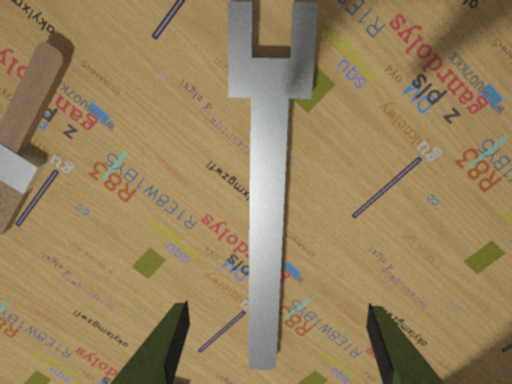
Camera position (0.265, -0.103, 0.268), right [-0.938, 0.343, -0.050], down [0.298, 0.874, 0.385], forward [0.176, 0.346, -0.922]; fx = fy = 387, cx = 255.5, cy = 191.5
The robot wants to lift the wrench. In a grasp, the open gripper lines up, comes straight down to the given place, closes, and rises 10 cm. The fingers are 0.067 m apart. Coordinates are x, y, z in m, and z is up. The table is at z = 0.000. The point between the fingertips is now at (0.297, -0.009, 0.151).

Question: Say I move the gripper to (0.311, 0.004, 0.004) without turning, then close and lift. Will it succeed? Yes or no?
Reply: Yes

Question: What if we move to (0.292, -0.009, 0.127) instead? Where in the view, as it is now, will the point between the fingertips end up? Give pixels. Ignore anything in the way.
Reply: (288, 272)

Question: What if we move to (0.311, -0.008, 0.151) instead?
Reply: (242, 325)
